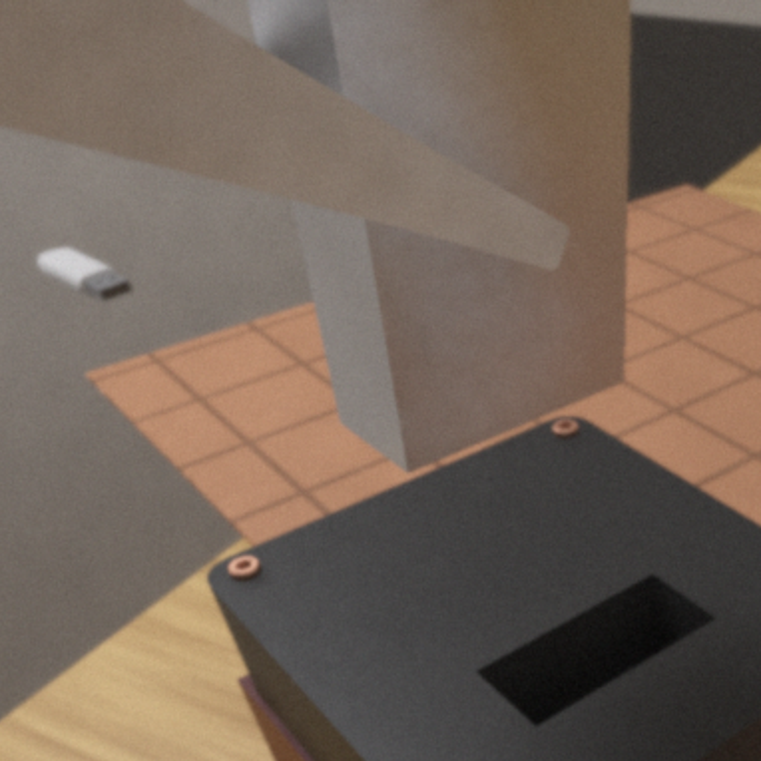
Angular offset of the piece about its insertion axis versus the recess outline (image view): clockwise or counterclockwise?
counterclockwise
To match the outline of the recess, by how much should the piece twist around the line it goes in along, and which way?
Clockwise, 3°.
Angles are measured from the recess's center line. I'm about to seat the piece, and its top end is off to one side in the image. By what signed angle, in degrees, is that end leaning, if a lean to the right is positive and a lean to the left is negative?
3°
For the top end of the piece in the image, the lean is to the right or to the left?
right
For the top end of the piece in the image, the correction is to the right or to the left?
left
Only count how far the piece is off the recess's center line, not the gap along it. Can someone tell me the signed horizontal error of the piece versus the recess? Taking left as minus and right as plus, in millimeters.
-10.2 mm
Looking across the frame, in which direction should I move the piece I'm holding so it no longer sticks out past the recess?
To the right.
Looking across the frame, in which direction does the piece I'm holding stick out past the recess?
To the left.
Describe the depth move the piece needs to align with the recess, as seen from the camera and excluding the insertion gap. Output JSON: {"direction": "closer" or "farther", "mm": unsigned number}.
{"direction": "closer", "mm": 6.5}
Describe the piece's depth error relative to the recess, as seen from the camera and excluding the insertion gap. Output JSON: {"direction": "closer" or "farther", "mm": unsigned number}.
{"direction": "farther", "mm": 6.5}
